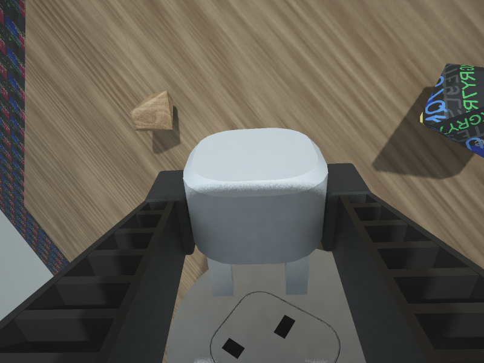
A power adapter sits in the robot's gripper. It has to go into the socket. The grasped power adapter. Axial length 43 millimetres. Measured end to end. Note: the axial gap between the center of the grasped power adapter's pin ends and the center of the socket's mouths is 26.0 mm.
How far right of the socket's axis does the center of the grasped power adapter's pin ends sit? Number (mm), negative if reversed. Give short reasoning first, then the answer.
Tip at (258, 268), socket at (274, 342)
Gap along the axis ≈ 26.0 mm
Pushed straight in, it lands at (259, 316)
Its miss has a component of 15.1 px left
Scale that way ≈ 2.76 px/mm
Offset = 15.1 / 2.76 = 5.5 mm
Final answer: -5.5
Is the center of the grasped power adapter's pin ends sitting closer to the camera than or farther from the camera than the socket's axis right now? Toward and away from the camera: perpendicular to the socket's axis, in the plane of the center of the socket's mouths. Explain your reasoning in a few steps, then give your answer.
Tip at (258, 268), socket at (274, 342)
Gap along the axis ≈ 26.0 mm
Pushed straight in, it lands at (259, 316)
Its miss has a component of 26.0 px farther from the camera
Scale that way ≈ 2.56 px/mm
Offset = 26.0 / 2.56 = 10.2 mm
Final answer: Farther
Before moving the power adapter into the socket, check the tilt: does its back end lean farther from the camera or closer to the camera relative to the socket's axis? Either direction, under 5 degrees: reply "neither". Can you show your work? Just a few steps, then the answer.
If it were straight, the power adapter would be seen about 42° from end-on
It's seen about 44° from end-on
Its back end leans 44 - 42 = 2° farther from the camera, so its tip points closer to the camera
Final answer: neither
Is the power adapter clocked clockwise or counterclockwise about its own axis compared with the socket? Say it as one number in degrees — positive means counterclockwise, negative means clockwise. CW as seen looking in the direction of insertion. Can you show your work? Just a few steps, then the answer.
Across its tip, its midline runs from (216, 269) to (301, 267)
Matched to the socket, that would run from (224, 252) to (297, 286)
So it's rolled about 34° counterclockwise
Final answer: 34
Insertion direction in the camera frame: [0.05, 0.85, 0.53]
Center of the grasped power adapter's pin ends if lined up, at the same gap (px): (275, 294)
